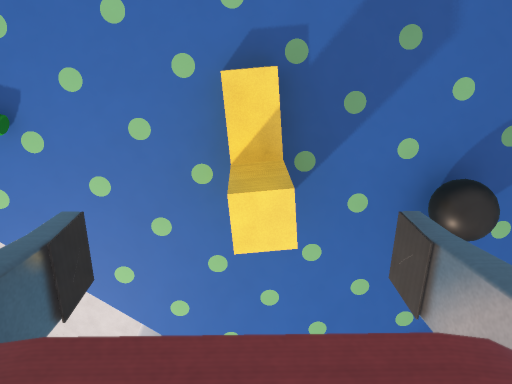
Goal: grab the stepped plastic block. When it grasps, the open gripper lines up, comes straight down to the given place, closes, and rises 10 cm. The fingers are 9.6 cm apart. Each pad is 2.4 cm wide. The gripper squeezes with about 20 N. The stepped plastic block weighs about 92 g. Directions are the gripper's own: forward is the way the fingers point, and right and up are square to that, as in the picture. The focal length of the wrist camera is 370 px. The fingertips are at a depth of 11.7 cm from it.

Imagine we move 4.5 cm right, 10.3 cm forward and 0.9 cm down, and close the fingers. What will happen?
A finger hits the stepped plastic block on the way in.
